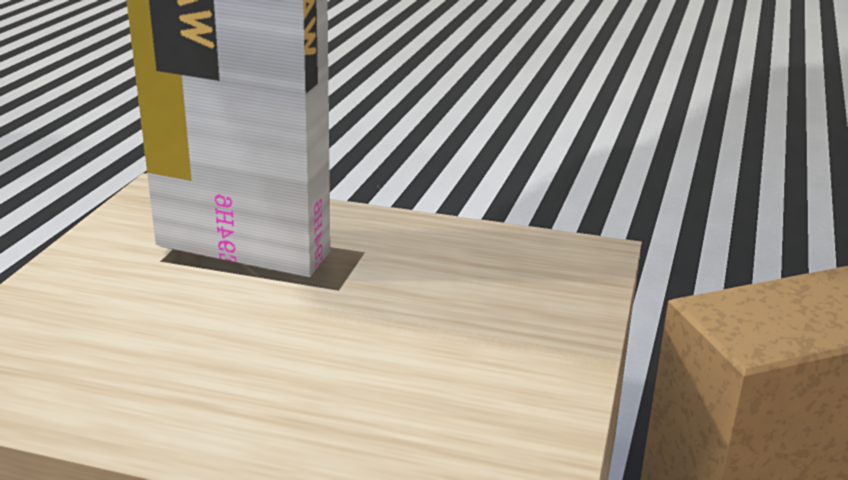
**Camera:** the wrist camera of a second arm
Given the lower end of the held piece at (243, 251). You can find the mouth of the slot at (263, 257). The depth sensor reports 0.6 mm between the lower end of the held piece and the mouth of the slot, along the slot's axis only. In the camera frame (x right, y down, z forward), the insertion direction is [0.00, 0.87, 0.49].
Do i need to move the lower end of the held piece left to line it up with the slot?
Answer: No
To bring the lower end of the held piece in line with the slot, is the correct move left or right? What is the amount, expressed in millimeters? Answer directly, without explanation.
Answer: Right, 2.8 mm
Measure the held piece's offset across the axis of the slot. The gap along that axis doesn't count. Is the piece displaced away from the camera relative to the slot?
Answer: Yes
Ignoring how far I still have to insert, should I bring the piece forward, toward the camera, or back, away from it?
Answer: I should bring it forward.
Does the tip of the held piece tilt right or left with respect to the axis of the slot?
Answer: Left
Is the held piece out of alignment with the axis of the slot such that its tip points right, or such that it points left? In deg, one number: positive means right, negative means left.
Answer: -2
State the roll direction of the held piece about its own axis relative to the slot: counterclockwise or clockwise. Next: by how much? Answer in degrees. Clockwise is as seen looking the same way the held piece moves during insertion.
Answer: Clockwise, 1°
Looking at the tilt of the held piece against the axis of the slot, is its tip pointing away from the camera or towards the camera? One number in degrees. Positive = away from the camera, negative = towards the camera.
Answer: 1
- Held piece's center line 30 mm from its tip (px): (230, 59)
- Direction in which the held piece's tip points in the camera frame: [-0.04, 0.86, 0.50]
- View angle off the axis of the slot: 60°
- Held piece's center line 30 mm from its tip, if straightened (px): (222, 58)
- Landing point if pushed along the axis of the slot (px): (243, 254)
